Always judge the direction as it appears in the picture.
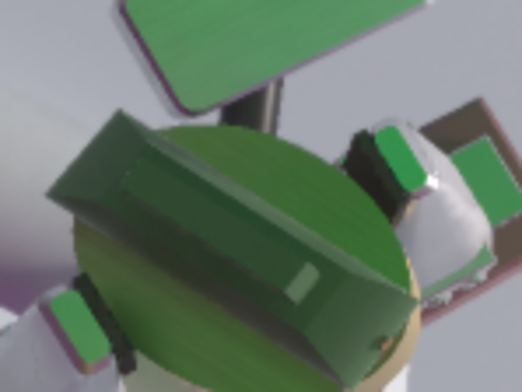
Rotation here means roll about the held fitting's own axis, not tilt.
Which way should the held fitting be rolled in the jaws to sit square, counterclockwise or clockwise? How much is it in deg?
23.0° clockwise
